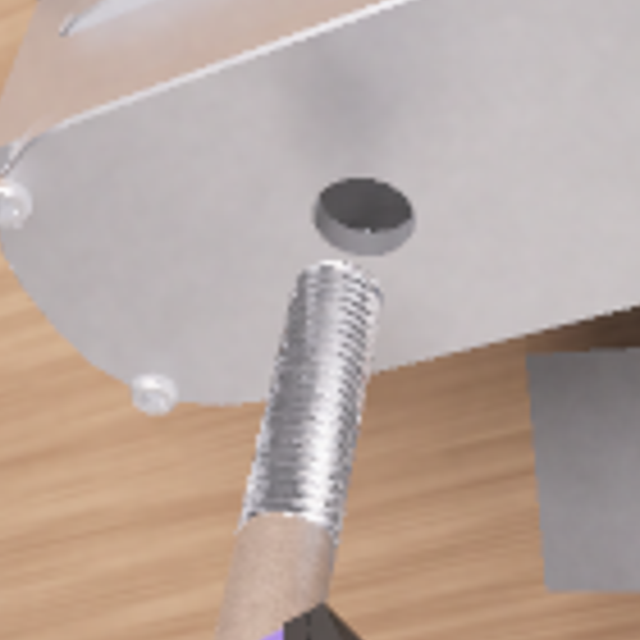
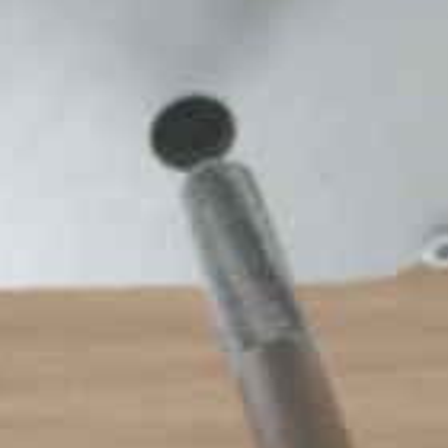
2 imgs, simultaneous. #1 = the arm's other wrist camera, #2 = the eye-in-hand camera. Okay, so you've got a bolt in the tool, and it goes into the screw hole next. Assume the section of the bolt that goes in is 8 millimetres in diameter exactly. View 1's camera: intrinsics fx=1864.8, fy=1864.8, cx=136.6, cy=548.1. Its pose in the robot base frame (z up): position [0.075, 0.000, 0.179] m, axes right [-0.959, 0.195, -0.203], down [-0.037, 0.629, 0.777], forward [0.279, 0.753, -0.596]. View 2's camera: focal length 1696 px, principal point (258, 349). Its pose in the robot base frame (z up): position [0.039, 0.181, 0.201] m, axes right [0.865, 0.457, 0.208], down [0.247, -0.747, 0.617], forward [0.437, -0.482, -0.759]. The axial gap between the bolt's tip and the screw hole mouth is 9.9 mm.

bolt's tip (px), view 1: (337, 293)
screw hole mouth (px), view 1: (363, 217)
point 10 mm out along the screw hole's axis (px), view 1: (348, 296)
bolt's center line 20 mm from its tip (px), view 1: (302, 466)
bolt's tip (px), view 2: (218, 190)
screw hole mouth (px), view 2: (192, 134)
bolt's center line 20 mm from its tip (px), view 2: (259, 314)
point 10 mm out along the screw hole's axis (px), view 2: (211, 187)
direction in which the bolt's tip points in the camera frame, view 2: [-0.20, -0.62, 0.75]
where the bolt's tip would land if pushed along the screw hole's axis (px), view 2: (199, 138)
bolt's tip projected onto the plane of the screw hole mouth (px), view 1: (353, 216)

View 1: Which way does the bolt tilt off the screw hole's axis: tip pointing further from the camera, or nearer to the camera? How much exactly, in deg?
further, 1°

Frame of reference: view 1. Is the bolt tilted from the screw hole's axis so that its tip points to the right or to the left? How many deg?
0°

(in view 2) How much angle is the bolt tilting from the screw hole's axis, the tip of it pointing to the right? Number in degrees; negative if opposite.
0
